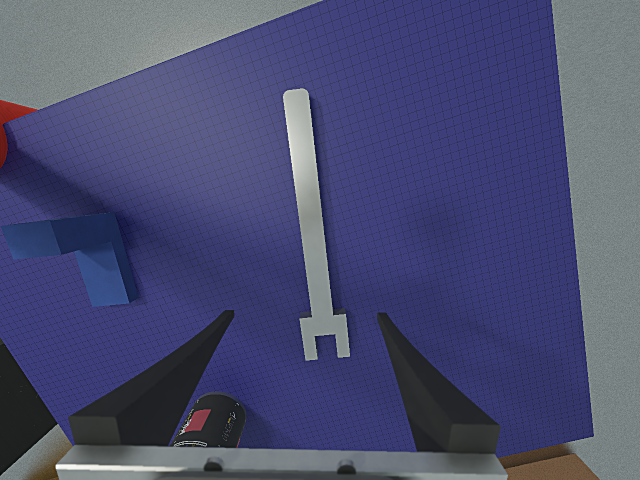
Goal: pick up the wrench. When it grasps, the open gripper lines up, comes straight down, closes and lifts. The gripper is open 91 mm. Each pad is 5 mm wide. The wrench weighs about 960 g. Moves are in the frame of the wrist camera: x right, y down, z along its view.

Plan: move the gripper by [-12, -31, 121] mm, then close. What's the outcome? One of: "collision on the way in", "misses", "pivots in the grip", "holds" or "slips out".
holds

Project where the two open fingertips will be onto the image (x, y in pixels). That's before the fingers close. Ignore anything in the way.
[260, 253] and [341, 254]

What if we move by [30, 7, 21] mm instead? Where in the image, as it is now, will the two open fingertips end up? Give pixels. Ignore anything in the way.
[286, 314] and [412, 316]

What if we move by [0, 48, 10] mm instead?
[239, 380] and [373, 383]
